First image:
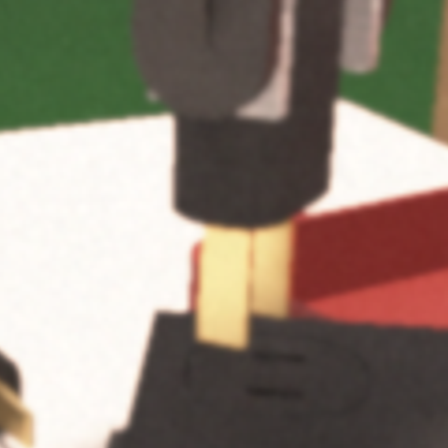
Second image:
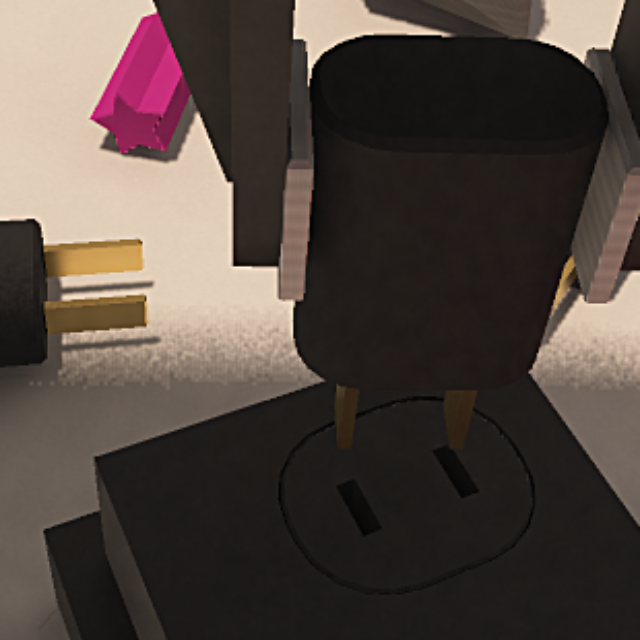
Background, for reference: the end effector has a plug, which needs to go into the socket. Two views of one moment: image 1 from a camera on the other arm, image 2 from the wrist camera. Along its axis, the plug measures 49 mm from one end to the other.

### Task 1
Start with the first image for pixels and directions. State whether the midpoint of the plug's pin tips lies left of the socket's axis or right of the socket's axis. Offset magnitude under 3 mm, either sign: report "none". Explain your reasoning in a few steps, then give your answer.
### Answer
Tip at (244, 328), socket at (276, 374)
Gap along the axis ≈ 6.0 mm
Pushed straight in, it lands at (242, 371)
Its miss has a component of 34.4 px left
Scale that way ≈ 7.67 px/mm
Offset = 34.4 / 7.67 = 4.5 mm
=> left
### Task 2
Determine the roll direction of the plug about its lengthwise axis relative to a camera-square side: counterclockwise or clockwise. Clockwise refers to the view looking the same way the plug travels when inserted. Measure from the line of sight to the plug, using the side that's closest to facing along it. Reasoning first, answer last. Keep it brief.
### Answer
Across its tip, its midline runs from (222, 323) to (266, 333)
Square to the camera, that would run from (220, 327) to (269, 329)
So it's rolled about 24° clockwise
=> clockwise
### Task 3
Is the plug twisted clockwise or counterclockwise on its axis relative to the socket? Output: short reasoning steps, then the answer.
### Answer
Across its tip, its midline runs from (222, 323) to (266, 333)
Matched to the socket, that would run from (220, 326) to (269, 329)
So it's rolled about 22° clockwise
=> clockwise
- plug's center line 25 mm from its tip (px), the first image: (255, 136)
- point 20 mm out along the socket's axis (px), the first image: (286, 225)
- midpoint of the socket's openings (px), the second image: (408, 488)
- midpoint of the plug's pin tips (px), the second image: (397, 428)
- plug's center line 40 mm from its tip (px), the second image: (445, 167)
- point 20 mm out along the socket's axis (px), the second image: (430, 381)
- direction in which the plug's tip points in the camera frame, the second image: [-0.08, 0.69, 0.72]
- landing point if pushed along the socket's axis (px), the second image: (392, 458)
